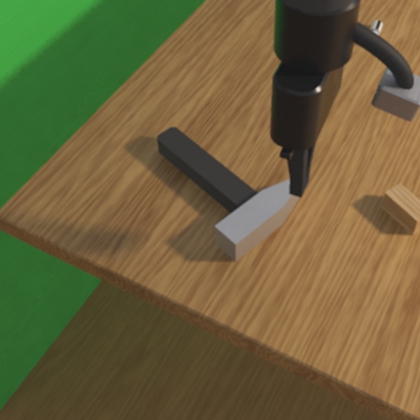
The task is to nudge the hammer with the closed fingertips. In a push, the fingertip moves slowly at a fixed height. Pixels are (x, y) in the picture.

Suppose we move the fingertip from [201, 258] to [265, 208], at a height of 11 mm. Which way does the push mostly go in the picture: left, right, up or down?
right

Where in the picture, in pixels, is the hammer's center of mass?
[255, 214]

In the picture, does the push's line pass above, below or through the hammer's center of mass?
Through it

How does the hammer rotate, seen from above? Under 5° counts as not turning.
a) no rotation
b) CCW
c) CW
a
